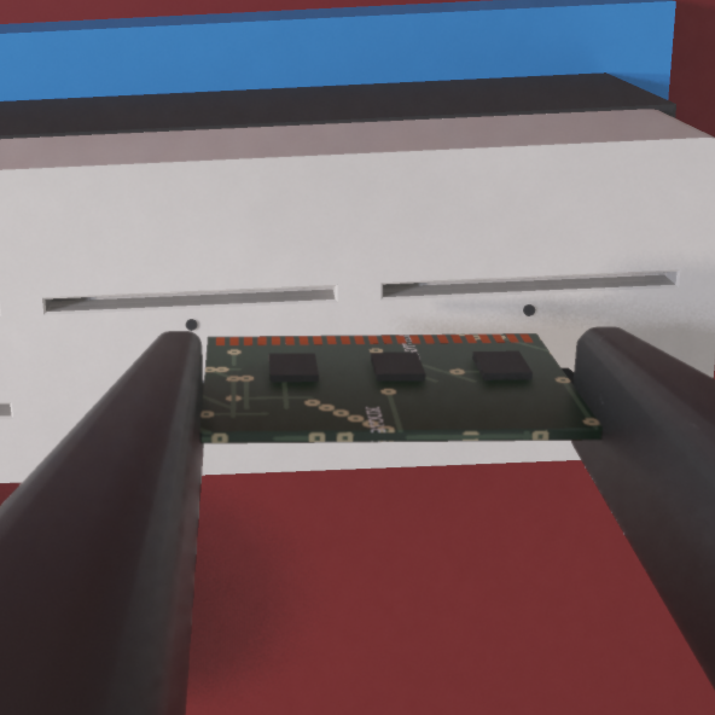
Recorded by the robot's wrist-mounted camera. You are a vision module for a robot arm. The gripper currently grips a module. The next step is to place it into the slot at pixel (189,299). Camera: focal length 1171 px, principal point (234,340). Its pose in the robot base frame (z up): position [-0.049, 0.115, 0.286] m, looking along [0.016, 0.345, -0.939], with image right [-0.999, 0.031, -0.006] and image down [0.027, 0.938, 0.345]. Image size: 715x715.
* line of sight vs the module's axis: 21°
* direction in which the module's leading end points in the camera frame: [0.01, -0.35, 0.94]
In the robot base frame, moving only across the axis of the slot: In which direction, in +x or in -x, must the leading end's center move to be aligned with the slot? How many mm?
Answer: +x, 27.7 mm
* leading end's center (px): (371,339)
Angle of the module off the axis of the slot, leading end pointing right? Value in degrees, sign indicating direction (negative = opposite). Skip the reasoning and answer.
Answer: 0
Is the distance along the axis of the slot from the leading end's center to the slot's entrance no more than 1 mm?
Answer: no
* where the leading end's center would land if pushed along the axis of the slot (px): (355,286)
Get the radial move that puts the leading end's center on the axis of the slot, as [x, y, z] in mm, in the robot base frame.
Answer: [27.7, 1.5, 0.0]
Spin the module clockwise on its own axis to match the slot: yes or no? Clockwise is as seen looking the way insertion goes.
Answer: no
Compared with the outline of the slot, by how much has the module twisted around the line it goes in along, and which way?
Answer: Clockwise, 2°.
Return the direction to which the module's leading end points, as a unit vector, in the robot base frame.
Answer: [0.00, 0.00, -1.00]
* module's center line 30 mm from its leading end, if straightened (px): (397,424)
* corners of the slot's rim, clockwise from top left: (44,299), (335,287), (335,300), (45,312)
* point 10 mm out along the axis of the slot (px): (187,319)
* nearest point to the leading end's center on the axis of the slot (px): (182,354)
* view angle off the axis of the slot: 18°
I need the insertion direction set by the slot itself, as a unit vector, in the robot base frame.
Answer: [0.00, 0.00, -1.00]
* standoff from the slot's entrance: 25.4 mm
